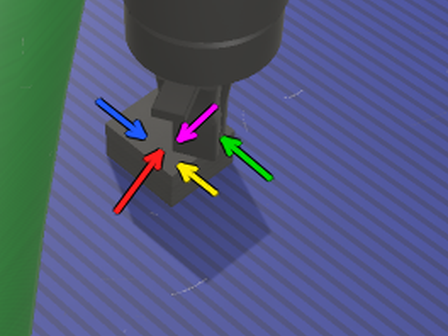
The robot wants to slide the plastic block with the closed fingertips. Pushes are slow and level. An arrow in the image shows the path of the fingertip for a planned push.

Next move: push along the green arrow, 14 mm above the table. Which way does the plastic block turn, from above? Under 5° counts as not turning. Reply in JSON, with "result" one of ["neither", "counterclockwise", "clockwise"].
{"result": "counterclockwise"}
